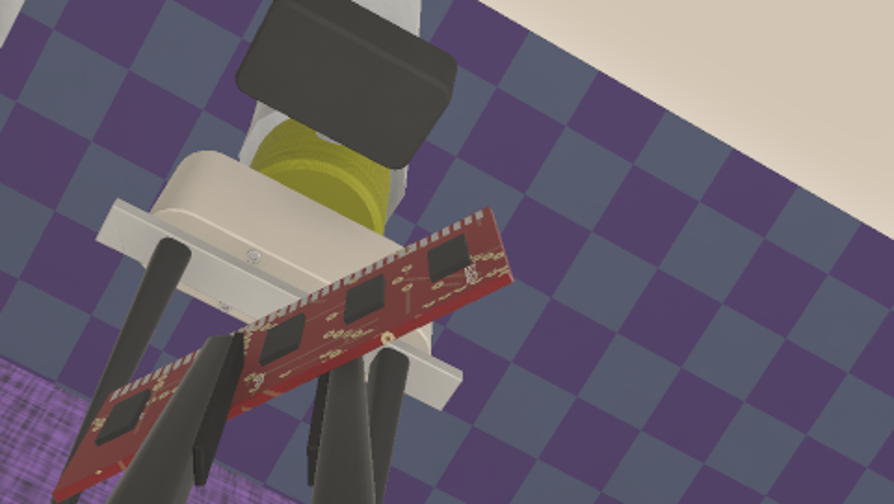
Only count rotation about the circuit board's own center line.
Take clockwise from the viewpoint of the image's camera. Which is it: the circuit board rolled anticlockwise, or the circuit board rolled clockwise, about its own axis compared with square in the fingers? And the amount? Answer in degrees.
Anticlockwise, 28°
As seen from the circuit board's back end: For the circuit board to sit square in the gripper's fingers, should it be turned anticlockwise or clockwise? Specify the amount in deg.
Clockwise, 28°
